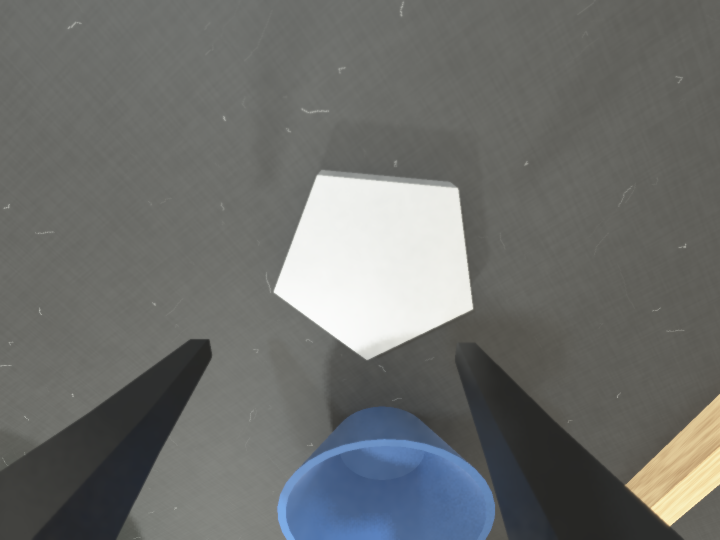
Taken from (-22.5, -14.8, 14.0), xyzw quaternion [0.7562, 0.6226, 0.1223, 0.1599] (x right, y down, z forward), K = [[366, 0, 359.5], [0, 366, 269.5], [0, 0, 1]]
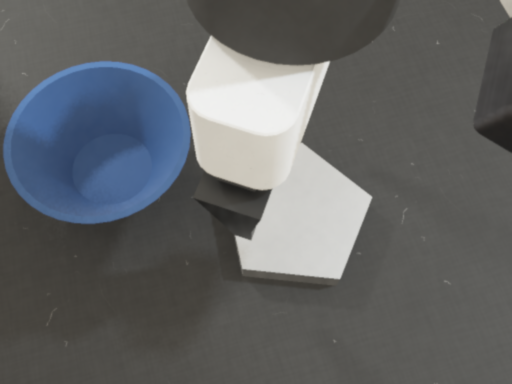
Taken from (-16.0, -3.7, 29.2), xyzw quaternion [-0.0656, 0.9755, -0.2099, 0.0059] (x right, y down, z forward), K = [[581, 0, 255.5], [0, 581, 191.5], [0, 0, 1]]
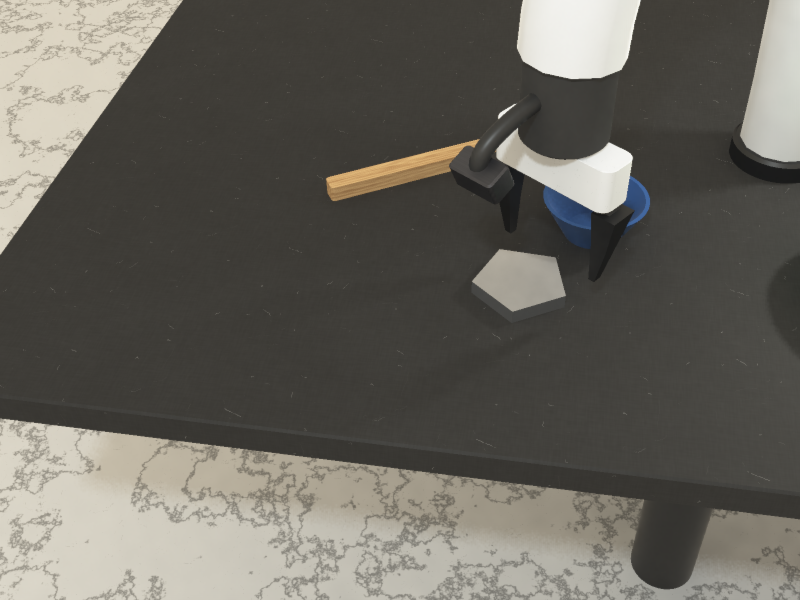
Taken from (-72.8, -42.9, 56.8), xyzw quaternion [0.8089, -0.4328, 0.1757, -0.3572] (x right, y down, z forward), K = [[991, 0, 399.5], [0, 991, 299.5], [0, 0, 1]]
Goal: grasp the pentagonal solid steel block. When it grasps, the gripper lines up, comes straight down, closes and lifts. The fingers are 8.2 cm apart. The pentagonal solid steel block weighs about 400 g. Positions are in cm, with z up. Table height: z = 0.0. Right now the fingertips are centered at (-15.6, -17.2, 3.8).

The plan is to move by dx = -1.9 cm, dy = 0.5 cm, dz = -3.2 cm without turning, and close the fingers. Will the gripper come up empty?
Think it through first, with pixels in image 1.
Open fingertips: (238, 257) and (446, 259)
Their height above the table: 0.5 cm
Way in: a finger hits the pentagonal solid steel block at (449, 274).
Answer: Yes.

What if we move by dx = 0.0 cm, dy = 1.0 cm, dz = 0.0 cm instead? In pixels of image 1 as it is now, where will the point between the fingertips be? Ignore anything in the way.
(362, 344)

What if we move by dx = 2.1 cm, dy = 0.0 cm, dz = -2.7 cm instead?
(349, 352)
